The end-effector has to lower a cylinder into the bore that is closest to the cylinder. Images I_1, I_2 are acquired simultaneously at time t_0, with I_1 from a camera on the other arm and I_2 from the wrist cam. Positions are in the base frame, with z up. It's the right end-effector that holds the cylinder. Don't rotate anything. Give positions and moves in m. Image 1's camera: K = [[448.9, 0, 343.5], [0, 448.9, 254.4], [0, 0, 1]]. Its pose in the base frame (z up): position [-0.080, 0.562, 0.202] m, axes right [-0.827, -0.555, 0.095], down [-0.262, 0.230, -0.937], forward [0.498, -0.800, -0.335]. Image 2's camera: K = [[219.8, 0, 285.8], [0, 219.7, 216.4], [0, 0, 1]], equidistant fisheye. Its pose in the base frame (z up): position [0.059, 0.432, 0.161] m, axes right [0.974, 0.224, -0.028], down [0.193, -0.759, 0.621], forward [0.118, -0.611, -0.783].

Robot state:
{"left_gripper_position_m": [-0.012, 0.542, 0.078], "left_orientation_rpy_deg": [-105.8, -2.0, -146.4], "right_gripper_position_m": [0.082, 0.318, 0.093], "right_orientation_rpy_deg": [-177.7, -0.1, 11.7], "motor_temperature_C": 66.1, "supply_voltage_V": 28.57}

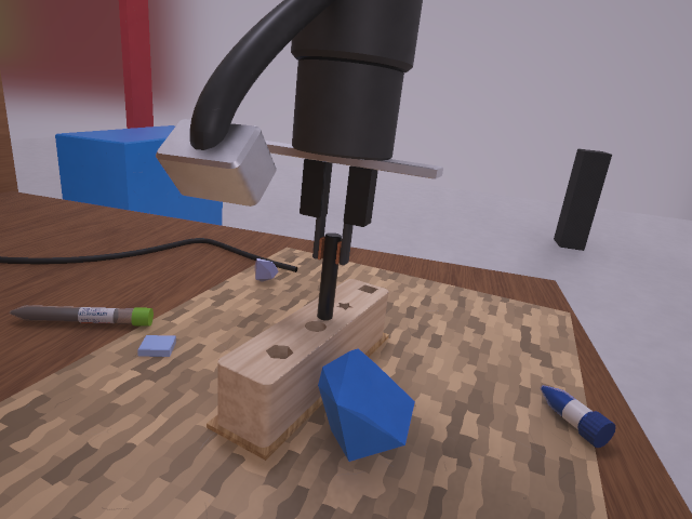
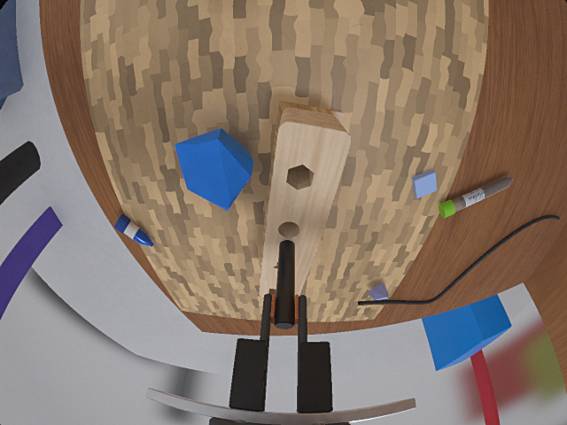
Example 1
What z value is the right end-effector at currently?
0.093 m
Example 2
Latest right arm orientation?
[-177.7, -0.1, 11.7]
